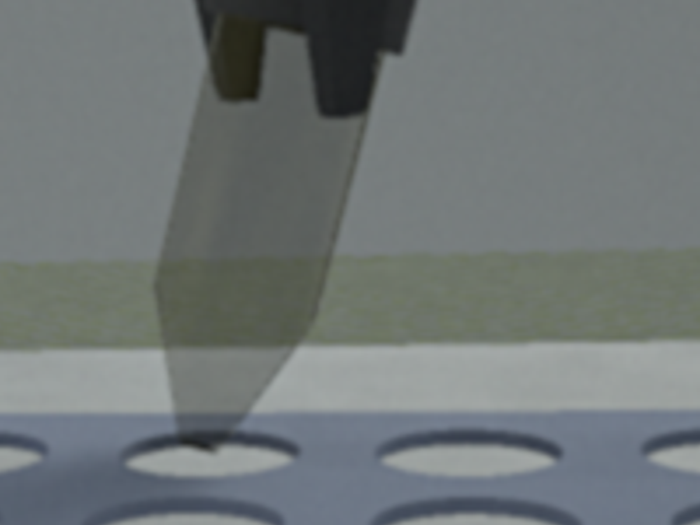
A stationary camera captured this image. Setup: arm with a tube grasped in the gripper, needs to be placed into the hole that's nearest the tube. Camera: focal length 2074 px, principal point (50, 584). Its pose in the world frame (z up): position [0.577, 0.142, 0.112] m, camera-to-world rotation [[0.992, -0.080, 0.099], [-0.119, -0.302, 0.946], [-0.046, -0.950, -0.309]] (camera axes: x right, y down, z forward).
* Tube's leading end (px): (198, 447)
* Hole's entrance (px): (208, 452)
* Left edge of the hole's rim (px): (118, 454)
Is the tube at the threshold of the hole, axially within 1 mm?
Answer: Yes
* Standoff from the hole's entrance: 1 mm
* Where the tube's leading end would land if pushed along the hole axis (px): (198, 453)
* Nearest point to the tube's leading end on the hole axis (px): (208, 445)
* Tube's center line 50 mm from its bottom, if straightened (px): (190, 96)
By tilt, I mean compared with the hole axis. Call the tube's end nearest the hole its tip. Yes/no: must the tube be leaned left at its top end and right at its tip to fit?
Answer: yes
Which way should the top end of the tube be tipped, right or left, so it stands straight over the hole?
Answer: It should be tipped left.
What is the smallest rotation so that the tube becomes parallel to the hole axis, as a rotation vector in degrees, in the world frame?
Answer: [2, -16, 0]
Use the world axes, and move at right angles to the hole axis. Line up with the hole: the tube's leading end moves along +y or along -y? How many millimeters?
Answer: 0 mm
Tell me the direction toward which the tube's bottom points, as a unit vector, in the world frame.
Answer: [-0.27, -0.03, -0.96]
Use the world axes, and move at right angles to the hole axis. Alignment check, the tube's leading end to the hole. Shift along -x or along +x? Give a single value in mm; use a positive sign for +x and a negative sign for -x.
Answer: +2
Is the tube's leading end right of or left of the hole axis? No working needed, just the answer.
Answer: Left
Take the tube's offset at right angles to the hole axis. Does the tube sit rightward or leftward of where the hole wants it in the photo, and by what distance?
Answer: Leftward, 2 mm
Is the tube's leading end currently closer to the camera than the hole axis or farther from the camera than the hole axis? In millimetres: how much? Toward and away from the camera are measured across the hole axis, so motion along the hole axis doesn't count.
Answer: Closer, 1 mm
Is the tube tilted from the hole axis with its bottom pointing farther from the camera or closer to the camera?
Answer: Closer
